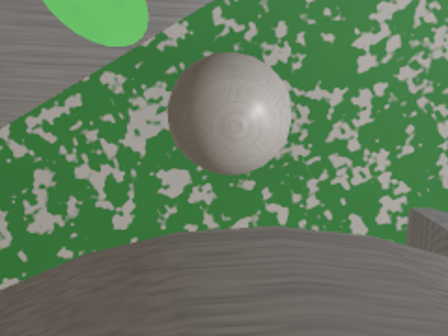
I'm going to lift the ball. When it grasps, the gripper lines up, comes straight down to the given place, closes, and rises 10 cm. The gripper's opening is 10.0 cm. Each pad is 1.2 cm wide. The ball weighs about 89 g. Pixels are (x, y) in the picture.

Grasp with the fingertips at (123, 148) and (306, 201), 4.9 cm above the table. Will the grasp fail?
Yes
